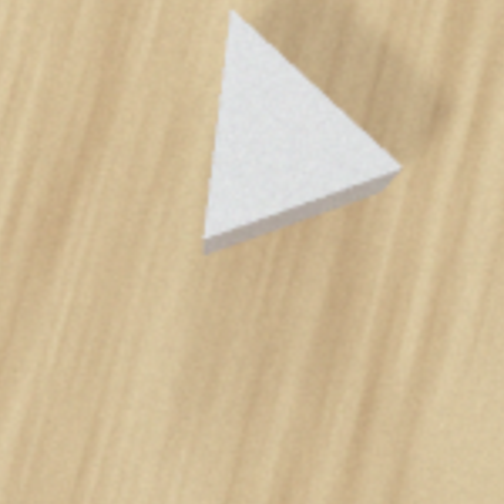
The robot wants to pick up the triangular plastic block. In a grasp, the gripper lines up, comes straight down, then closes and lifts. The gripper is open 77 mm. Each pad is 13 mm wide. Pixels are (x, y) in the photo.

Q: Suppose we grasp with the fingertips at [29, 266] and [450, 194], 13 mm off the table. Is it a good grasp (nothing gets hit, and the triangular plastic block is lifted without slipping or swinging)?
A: Yes
